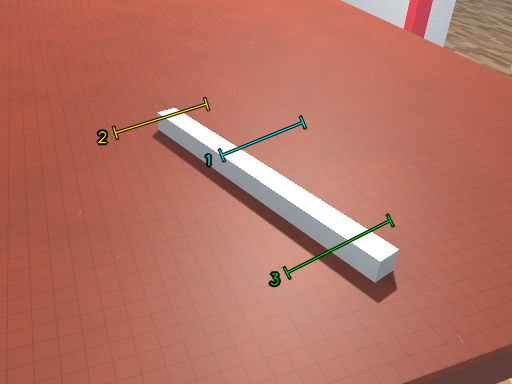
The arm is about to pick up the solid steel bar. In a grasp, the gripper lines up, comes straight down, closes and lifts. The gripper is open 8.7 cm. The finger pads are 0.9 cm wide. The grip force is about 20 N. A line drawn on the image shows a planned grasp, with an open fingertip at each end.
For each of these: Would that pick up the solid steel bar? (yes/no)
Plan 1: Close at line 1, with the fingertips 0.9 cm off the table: no
